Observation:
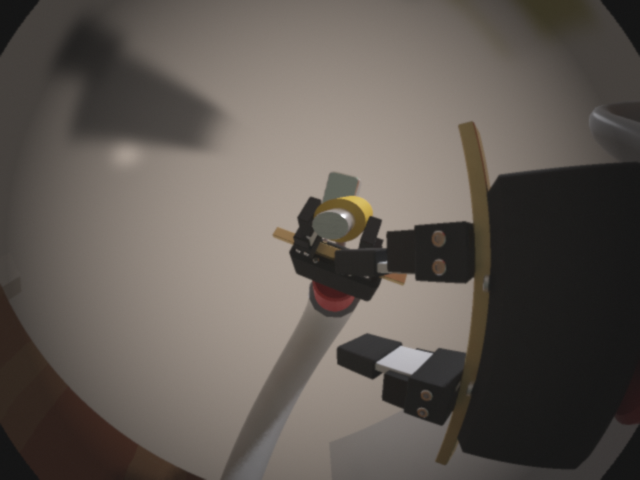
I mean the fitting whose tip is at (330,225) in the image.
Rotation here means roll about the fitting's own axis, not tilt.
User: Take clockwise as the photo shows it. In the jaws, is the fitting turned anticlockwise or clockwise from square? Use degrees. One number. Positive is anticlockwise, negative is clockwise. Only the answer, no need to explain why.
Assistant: +15.4
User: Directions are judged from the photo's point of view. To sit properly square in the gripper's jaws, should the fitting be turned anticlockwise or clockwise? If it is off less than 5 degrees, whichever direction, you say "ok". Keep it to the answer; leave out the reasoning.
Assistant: Clockwise
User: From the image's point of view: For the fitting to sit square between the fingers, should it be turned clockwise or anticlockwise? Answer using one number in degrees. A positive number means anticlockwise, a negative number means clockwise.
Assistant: -15.4
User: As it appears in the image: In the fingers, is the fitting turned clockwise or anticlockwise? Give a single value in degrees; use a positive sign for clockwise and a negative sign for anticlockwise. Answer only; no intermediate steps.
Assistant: -15.4
